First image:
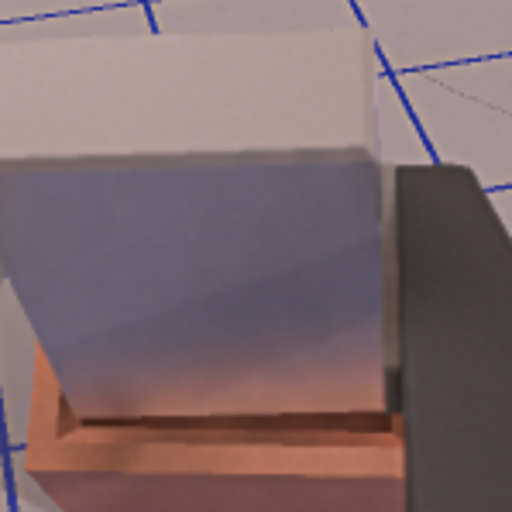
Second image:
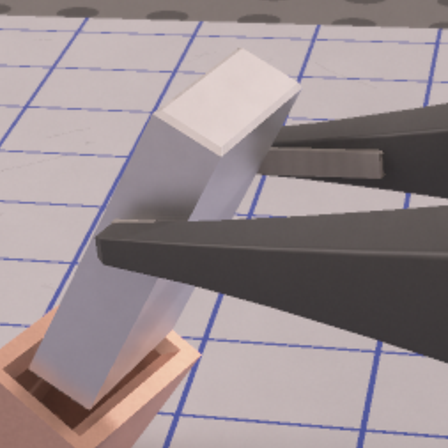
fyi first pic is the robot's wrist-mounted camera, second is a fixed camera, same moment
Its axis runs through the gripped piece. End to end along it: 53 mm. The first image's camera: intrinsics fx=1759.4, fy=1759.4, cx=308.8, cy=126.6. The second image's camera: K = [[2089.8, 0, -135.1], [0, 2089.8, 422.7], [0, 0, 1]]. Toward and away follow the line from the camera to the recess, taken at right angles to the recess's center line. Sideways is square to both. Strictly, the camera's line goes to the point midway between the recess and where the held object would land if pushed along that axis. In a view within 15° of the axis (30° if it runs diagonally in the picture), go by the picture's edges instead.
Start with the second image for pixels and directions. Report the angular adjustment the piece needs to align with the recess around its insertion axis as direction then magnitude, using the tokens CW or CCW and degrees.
CW 2

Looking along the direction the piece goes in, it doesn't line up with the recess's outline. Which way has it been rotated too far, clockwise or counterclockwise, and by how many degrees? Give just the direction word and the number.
counterclockwise 2

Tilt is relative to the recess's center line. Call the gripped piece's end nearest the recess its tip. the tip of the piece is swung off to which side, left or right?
right
